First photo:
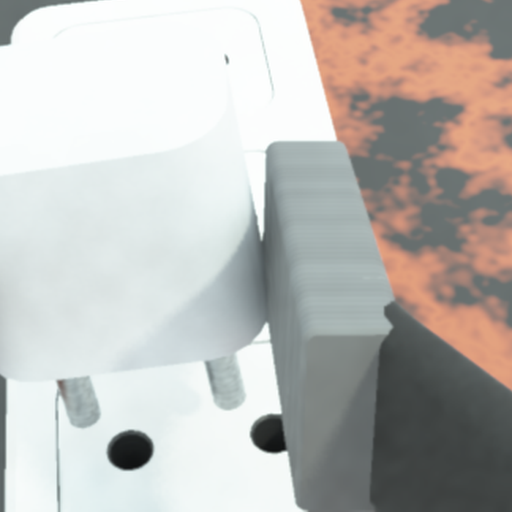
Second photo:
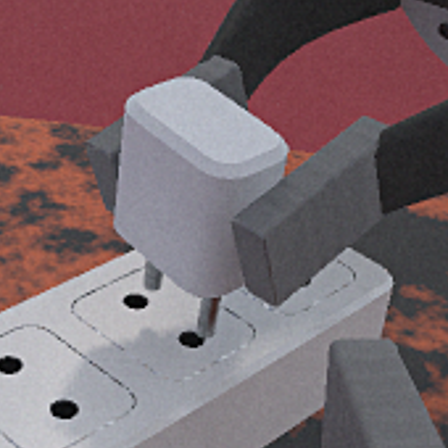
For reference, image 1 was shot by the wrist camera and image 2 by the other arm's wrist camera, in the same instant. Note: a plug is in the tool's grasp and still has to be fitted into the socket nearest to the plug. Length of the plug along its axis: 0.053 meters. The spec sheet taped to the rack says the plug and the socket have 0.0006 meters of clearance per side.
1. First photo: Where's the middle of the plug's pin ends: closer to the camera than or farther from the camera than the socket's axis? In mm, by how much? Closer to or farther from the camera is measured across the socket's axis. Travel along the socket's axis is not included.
farther, 1.1 mm
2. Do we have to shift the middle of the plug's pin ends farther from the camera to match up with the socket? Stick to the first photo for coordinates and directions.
no
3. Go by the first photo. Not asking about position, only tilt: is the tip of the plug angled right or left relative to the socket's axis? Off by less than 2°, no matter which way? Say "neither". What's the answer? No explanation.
right
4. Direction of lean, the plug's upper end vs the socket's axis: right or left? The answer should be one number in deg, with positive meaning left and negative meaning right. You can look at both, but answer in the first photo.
5
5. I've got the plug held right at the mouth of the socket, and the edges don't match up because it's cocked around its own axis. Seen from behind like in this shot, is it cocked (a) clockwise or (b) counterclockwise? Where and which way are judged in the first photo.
a
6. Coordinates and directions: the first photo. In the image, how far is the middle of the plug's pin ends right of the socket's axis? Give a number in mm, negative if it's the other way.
-5.2
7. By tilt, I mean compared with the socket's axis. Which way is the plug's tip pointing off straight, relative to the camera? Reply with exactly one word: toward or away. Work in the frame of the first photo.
toward
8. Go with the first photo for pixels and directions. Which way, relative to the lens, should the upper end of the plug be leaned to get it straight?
Toward the lens
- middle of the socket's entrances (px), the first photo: (202, 441)
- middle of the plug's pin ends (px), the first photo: (157, 408)
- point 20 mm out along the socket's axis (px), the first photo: (190, 342)
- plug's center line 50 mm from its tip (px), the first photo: (70, 107)
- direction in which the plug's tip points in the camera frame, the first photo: [0.19, 0.80, 0.56]
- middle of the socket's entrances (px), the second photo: (163, 320)
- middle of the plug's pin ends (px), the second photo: (178, 309)
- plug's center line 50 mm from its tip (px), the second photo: (205, 130)
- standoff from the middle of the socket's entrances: 6.7 mm
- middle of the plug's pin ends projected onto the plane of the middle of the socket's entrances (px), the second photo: (175, 332)
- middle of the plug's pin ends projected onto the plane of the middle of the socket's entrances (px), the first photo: (162, 439)
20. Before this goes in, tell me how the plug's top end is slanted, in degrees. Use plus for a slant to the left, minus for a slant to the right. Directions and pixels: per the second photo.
-2°
